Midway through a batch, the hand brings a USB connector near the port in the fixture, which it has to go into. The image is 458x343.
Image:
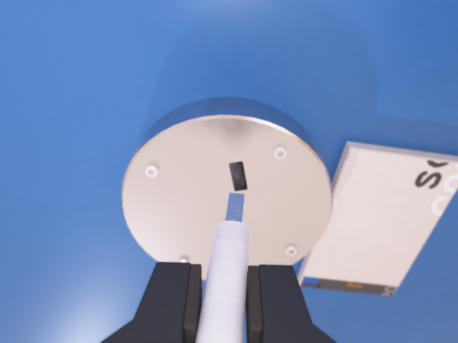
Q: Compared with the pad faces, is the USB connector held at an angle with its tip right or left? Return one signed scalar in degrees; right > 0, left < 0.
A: 5
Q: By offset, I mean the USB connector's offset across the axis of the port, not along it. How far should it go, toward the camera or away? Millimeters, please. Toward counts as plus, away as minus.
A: -6 mm
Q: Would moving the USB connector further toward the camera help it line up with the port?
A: No
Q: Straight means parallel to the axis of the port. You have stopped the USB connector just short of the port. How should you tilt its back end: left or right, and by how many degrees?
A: Right, 5°
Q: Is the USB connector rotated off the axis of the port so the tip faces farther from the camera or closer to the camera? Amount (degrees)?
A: 5° closer
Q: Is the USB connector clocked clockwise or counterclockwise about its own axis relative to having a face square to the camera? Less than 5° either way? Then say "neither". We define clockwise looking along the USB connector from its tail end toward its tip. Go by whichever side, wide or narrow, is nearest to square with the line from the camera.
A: neither
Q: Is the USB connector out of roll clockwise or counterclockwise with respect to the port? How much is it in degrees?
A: 11° clockwise
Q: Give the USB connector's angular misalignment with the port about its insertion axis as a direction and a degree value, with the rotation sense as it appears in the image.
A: clockwise 11 deg
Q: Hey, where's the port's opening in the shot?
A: x=238, y=176
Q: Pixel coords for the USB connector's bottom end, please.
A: x=236, y=207
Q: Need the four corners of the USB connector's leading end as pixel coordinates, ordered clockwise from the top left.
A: x=229, y=192, x=244, y=193, x=243, y=222, x=228, y=221
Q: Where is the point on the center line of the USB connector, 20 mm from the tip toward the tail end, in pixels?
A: x=229, y=263
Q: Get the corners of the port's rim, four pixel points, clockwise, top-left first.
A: x=228, y=163, x=242, y=161, x=248, y=189, x=234, y=191
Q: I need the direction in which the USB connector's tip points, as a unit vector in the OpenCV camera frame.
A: [0.10, -0.62, 0.78]
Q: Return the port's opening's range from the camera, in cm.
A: 13.2 cm
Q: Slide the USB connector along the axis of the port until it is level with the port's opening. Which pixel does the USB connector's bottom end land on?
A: x=235, y=162
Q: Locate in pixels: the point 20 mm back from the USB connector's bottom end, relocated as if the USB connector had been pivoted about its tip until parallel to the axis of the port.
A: x=236, y=258
